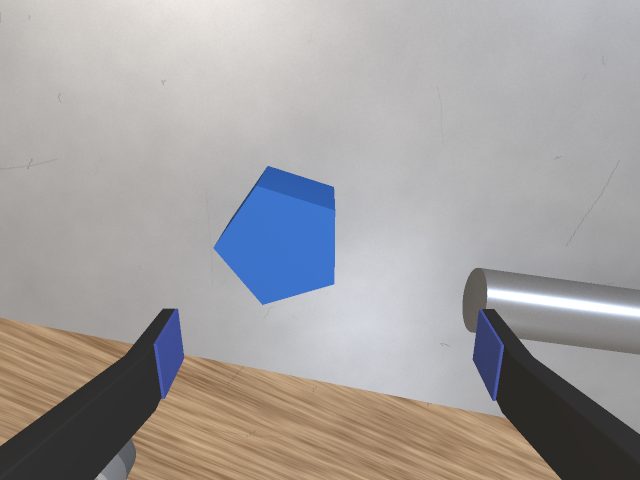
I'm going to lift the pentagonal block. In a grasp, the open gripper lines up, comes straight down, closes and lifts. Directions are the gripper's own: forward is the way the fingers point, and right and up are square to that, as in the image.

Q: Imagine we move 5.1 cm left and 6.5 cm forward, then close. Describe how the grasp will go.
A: A finger hits the pentagonal block on the way in.

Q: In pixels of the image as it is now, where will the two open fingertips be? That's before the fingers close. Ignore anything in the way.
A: (113, 258) and (324, 258)

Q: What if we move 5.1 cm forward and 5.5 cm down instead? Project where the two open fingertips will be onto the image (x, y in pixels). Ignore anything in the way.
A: (224, 376) and (431, 377)

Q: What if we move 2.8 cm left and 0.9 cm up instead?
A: (95, 310) and (394, 311)
